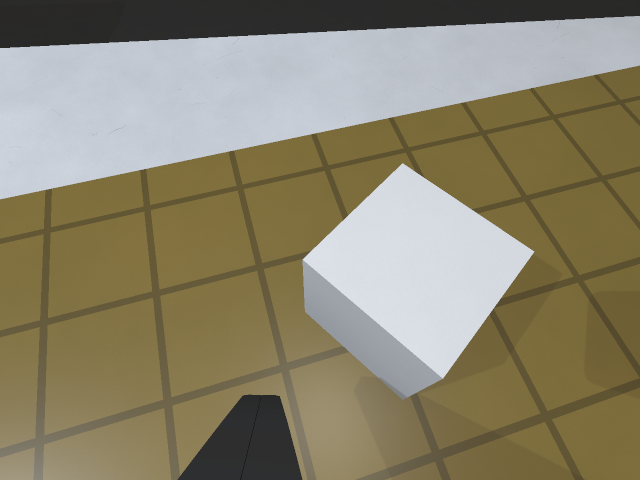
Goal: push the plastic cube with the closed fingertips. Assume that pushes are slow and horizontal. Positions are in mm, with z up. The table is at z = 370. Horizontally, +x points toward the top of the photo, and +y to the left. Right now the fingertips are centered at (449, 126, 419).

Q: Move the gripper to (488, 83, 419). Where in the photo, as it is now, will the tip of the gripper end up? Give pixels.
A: (395, 277)

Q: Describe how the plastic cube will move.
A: It slides along with almost no turn.
